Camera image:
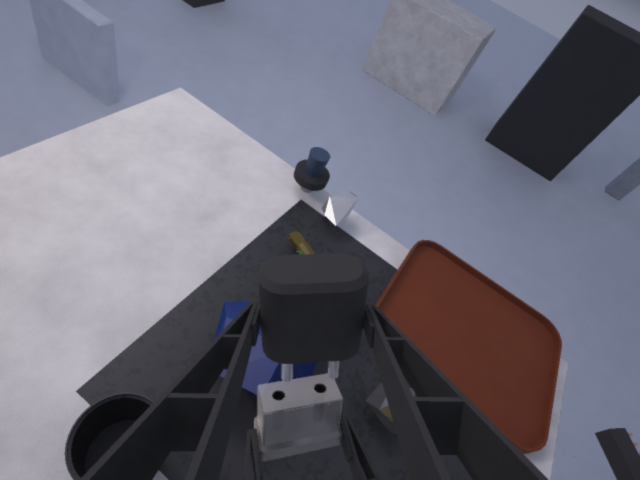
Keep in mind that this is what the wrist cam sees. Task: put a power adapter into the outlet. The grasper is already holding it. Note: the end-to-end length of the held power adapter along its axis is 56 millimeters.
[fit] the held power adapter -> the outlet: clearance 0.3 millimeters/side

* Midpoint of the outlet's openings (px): [299, 391]
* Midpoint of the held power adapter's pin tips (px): [310, 376]
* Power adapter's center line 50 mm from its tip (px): [313, 281]
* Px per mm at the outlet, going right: 2.3
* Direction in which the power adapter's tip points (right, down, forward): [-0.03, 0.85, 0.53]
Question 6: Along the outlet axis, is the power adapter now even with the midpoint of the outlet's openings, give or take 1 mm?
No
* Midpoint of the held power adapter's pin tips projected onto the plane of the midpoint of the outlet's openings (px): [308, 403]
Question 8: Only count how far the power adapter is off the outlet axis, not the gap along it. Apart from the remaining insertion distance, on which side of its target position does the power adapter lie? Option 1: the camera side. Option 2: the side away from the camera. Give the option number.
1
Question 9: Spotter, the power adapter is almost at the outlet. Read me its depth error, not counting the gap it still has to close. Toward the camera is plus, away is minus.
+6.3 mm
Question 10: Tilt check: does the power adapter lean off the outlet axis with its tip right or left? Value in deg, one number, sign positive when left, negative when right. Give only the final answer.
-2
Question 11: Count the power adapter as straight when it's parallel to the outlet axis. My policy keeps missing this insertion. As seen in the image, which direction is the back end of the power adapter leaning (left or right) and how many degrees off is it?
Left, 2 degrees
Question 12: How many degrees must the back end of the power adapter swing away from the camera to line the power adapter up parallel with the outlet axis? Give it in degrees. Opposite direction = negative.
7
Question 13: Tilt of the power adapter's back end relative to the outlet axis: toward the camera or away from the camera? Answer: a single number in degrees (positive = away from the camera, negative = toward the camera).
-7
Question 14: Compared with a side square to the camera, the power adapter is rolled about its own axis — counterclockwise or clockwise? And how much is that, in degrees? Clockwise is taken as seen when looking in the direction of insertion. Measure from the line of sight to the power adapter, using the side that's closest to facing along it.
Counterclockwise, 7°
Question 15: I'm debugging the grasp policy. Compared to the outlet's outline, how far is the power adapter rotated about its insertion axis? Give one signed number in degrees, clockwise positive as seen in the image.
10°
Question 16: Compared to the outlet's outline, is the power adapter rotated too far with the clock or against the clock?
with
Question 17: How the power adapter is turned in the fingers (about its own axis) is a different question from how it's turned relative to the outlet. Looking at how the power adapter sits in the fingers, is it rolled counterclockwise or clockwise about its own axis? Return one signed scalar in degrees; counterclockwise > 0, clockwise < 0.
5
